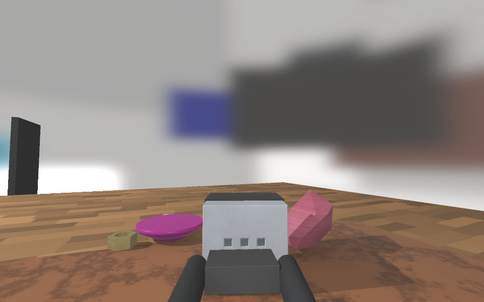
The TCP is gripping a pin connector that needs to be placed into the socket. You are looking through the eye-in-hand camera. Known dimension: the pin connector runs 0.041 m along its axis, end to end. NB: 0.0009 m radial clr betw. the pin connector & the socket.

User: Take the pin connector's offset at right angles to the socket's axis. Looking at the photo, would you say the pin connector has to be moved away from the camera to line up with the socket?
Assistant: No
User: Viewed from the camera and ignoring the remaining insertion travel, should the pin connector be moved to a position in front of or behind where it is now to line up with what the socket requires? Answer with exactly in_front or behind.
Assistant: in_front
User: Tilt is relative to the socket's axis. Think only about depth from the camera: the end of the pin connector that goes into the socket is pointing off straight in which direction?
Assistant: Away from the camera
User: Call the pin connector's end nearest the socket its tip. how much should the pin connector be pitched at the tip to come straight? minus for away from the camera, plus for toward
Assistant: +3.6°
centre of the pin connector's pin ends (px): x=239, y=251
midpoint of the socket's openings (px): x=244, y=242
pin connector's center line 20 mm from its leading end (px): x=240, y=263
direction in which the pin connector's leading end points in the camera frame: [-0.05, 0.11, 0.99]
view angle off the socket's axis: 20.1°
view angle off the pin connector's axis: 18.4°
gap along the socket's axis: 11 mm
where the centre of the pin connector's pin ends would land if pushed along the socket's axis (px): x=239, y=245
